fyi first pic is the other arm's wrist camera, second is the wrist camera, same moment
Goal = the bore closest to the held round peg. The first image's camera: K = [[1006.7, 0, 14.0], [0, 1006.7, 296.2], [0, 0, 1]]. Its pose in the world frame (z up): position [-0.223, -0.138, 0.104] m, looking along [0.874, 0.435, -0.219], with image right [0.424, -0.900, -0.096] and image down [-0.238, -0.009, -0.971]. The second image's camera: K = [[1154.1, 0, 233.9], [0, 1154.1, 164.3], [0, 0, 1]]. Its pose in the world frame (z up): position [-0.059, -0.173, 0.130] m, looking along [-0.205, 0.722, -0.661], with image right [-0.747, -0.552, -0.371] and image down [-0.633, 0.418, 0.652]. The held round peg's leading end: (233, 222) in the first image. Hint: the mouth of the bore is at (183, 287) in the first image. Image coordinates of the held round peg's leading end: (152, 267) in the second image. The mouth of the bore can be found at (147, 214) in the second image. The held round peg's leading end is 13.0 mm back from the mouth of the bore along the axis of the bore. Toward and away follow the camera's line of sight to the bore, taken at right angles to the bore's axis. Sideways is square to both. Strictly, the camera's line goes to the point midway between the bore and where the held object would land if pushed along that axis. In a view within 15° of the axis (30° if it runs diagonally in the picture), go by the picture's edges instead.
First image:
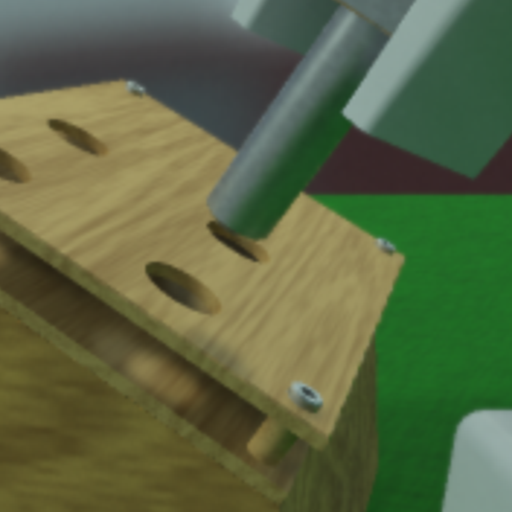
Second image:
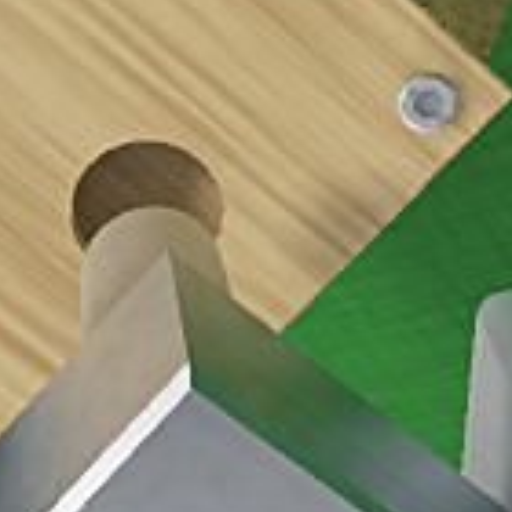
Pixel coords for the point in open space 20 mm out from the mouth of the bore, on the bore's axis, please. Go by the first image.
(254, 177)
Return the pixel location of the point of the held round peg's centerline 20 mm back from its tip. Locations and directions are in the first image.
(314, 109)
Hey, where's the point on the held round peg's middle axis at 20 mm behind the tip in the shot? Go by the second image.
(170, 398)
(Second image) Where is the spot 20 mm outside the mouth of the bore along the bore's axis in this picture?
(130, 310)
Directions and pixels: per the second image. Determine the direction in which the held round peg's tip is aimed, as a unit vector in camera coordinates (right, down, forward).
[-0.12, -0.31, 0.94]
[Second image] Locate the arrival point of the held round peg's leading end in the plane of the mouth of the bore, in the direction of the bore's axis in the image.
(160, 210)
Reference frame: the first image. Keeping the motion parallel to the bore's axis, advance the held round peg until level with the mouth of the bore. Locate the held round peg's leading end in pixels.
(188, 292)
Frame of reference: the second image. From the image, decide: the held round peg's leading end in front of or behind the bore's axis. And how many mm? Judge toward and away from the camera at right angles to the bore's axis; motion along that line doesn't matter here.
0.6 mm in front
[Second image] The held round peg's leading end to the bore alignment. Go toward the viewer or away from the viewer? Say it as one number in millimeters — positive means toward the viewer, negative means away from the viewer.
-0.6
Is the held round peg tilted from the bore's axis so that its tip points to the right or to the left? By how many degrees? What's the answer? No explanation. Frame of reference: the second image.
6° left
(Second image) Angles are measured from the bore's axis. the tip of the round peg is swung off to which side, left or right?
left
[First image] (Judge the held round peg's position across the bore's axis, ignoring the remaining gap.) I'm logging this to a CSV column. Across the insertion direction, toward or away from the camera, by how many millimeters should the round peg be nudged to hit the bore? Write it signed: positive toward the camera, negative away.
-0.7
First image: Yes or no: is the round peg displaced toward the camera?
Yes
